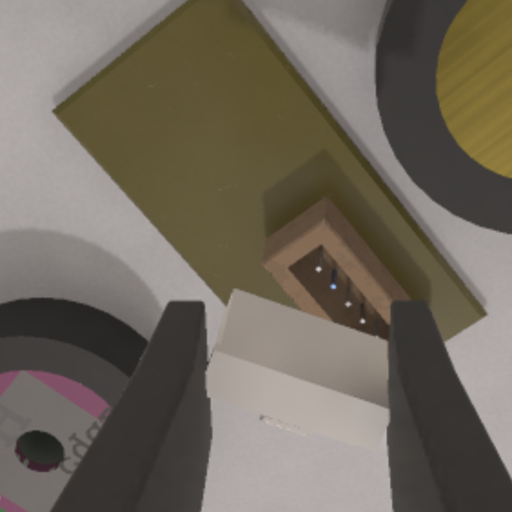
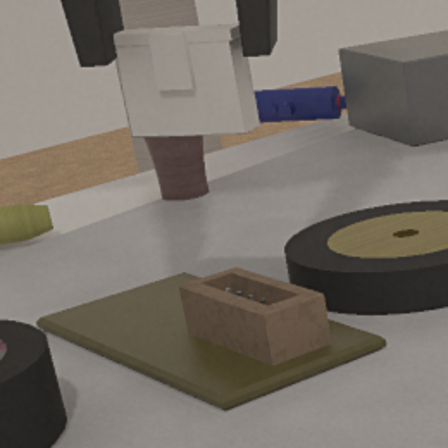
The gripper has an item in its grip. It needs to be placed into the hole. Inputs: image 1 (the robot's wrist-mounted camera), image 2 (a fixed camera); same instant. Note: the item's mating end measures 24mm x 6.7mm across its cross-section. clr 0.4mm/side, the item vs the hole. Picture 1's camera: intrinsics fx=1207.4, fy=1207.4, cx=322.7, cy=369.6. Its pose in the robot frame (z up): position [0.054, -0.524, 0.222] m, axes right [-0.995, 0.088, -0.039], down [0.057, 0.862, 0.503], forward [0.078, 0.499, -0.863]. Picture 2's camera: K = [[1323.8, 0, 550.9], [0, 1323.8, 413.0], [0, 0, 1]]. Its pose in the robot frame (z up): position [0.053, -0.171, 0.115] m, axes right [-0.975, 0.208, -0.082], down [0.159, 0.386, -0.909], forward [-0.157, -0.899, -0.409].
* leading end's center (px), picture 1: [303, 332]
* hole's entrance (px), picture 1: [348, 308]
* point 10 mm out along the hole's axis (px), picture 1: [346, 335]
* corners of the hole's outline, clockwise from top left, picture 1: [287, 267], [321, 243], [407, 346], [373, 368]
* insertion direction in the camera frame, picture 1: [0.04, -0.50, 0.86]
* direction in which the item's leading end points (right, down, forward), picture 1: [0.04, -0.50, 0.86]
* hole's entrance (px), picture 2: [249, 288]
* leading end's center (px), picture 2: [196, 132]
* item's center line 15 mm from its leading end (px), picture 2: [181, 54]
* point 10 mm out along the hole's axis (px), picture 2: [240, 240]
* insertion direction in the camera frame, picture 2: [0.08, 0.91, 0.41]
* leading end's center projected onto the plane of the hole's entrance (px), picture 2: [224, 275]
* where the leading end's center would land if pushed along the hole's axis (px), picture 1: [313, 249]

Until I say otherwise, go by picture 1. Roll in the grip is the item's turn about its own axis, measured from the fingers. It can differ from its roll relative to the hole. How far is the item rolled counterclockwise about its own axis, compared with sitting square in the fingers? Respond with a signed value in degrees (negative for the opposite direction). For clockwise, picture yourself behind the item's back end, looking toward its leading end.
-20

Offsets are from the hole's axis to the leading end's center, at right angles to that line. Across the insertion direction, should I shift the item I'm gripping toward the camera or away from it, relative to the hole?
I should shift it away from the camera.

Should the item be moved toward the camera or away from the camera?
away from the camera

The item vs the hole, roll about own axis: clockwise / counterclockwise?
counterclockwise

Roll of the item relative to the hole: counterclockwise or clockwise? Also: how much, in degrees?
counterclockwise, 32 degrees

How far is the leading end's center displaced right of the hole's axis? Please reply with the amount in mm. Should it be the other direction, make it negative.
-6.7

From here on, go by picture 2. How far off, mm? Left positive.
4.4 mm

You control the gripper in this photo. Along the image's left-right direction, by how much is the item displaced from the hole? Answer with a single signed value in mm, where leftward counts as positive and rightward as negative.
+4.4 mm
